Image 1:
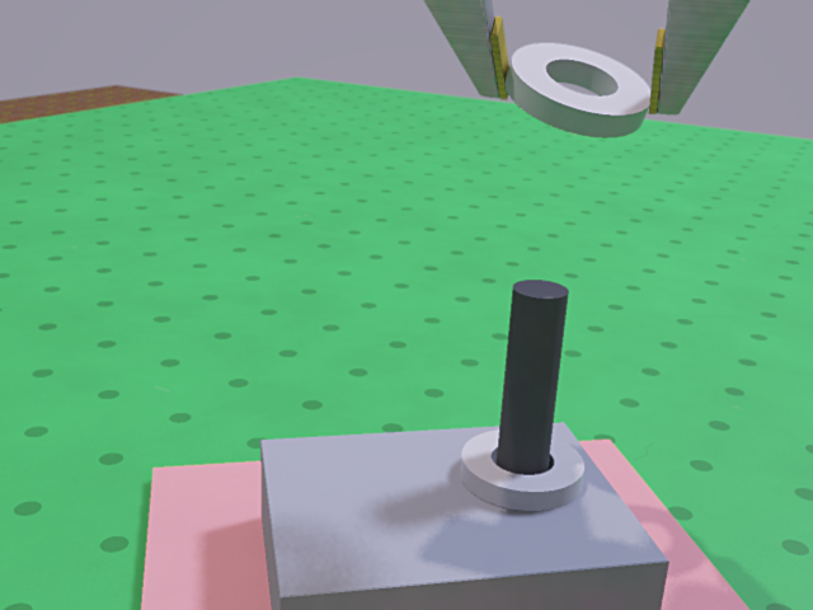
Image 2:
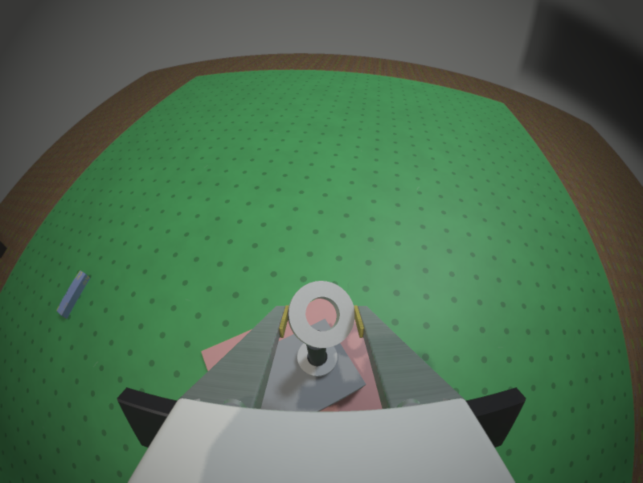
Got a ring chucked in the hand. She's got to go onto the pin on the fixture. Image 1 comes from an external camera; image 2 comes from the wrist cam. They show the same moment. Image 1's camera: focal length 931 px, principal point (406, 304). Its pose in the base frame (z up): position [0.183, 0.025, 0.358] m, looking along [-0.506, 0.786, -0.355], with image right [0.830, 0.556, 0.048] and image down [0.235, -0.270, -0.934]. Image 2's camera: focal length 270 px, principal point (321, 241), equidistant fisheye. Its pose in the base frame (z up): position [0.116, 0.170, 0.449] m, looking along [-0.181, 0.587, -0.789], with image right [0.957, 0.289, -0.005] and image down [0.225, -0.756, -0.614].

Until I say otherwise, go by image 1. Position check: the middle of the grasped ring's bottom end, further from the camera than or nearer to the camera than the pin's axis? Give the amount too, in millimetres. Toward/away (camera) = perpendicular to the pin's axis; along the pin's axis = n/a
1.8 mm nearer

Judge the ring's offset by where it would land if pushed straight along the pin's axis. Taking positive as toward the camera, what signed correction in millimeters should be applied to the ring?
-1.8 mm

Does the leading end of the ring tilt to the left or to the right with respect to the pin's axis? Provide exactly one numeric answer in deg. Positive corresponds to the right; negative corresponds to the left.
-12

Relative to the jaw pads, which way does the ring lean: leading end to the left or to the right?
Left

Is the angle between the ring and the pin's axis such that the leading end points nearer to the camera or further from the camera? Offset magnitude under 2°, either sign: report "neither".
Further

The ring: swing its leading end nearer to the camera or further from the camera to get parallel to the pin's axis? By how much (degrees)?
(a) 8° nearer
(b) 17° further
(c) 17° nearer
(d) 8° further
c
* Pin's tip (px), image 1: (540, 288)
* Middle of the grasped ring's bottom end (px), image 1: (573, 100)
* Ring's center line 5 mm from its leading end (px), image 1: (581, 80)
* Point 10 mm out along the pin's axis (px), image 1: (544, 248)
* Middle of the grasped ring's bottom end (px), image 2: (320, 315)
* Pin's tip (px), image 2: (315, 339)
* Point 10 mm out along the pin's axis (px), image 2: (315, 334)
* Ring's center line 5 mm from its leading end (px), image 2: (322, 314)
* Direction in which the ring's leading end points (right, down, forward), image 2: [-0.24, 0.37, 0.90]
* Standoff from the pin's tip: 44.5 mm
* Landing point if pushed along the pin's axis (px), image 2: (320, 341)
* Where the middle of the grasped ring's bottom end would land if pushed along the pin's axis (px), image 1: (552, 292)

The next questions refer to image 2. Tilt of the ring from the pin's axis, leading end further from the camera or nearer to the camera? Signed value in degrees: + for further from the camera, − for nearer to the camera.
17
